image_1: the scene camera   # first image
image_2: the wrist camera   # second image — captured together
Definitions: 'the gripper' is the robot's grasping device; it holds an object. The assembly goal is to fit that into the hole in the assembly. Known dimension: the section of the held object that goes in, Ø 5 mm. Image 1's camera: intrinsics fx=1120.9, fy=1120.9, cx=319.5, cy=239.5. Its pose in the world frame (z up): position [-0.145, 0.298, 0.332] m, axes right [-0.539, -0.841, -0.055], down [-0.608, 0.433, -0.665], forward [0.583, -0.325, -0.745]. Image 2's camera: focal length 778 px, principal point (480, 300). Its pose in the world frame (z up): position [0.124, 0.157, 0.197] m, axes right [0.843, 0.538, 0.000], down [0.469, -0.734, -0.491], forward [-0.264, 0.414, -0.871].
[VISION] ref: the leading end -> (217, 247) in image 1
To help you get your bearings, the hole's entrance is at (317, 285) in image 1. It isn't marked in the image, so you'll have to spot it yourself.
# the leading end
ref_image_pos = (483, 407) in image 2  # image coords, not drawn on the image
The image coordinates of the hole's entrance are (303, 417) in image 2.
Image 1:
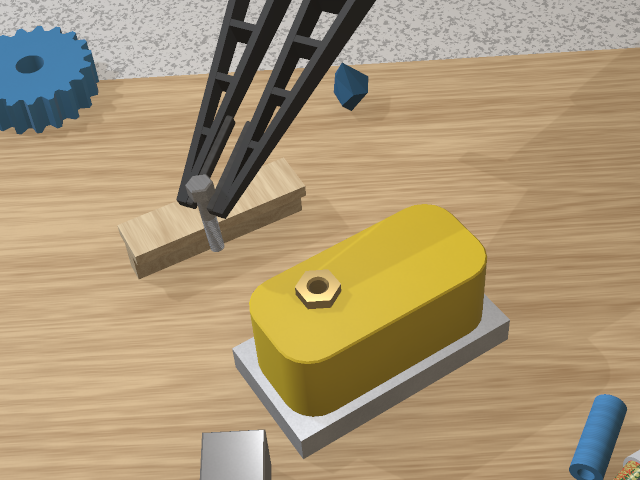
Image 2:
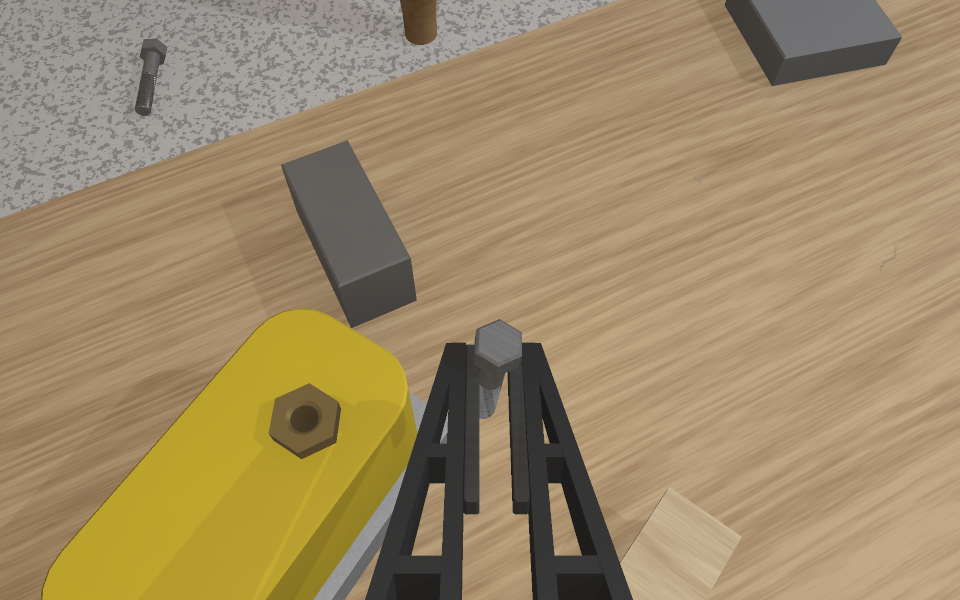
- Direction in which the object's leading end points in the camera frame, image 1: [0.13, 0.69, 0.72]
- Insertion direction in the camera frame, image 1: [0.06, 0.66, 0.74]
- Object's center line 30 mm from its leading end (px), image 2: (499, 341)
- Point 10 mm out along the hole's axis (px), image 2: (293, 398)
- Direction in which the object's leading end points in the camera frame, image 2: [-0.09, 0.49, 0.87]
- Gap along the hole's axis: 4 mm
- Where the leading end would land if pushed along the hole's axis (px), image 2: (483, 414)
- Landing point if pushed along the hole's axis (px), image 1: (218, 254)

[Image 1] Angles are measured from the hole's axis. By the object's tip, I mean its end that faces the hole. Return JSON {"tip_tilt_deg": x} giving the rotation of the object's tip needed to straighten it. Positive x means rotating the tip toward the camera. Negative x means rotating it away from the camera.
{"tip_tilt_deg": -3}

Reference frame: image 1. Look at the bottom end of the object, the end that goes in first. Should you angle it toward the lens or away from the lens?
away

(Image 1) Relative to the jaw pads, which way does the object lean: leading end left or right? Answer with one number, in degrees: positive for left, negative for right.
-5

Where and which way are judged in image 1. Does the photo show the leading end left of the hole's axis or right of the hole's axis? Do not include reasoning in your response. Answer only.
Left

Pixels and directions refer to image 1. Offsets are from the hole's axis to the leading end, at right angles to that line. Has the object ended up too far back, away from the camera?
Yes

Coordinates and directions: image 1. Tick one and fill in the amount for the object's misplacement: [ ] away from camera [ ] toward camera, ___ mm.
Away from camera, 19 mm
